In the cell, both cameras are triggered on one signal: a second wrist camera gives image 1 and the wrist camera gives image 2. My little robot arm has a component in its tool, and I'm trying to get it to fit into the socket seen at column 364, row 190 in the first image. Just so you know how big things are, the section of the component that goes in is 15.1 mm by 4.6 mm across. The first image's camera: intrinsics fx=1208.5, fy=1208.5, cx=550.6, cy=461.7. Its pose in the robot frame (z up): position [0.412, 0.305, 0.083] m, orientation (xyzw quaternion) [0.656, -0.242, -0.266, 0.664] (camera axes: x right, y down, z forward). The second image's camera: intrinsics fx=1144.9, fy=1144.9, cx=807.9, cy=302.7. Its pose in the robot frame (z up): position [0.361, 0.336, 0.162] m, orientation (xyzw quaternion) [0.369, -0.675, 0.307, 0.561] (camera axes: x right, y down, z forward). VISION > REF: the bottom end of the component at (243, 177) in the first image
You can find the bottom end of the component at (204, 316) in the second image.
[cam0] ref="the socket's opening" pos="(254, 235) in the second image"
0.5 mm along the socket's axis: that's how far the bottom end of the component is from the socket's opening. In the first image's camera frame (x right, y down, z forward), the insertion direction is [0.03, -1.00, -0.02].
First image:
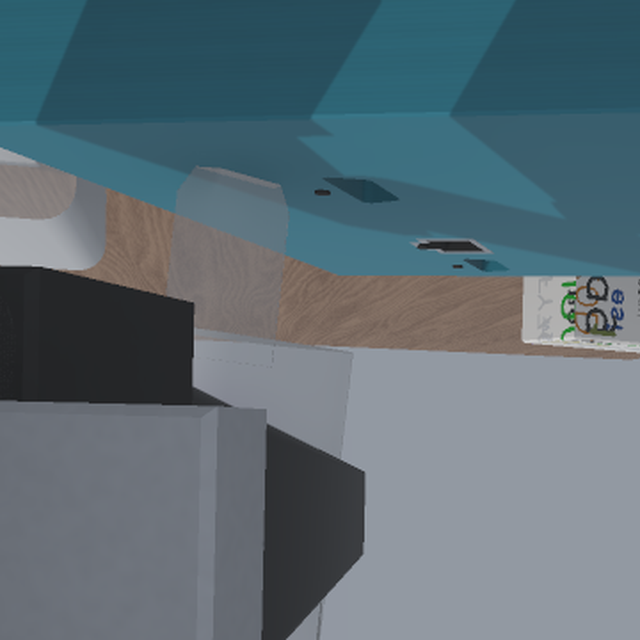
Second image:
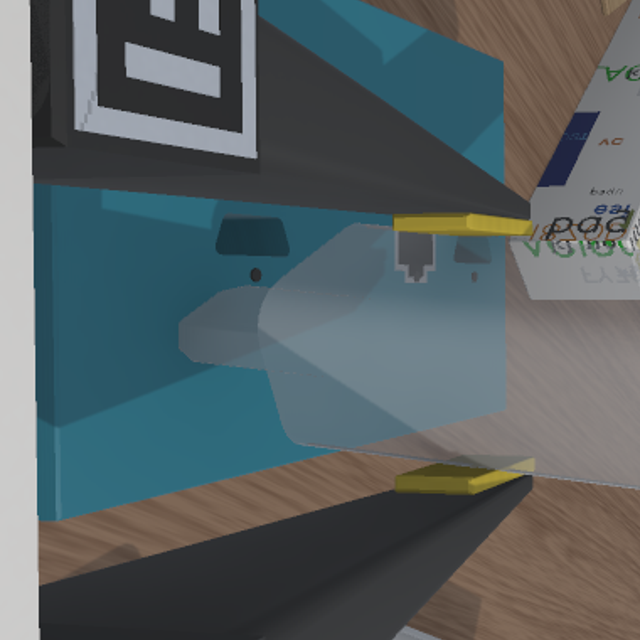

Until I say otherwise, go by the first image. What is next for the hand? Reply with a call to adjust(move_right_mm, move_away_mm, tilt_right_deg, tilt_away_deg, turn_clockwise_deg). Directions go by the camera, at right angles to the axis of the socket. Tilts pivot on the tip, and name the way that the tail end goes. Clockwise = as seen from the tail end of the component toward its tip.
adjust(14.9, 6.1, 5, -2, 28)
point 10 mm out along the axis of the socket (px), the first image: (363, 268)
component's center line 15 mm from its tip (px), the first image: (229, 300)
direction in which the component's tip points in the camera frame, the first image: [0.12, -0.99, -0.04]
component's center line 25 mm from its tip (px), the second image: (371, 335)
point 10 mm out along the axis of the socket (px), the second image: (316, 234)
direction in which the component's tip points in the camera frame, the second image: [-0.98, -0.10, 0.18]
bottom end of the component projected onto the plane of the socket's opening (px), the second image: (200, 316)
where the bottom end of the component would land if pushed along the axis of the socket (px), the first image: (243, 172)
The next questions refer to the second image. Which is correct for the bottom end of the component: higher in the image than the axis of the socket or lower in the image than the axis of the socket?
lower
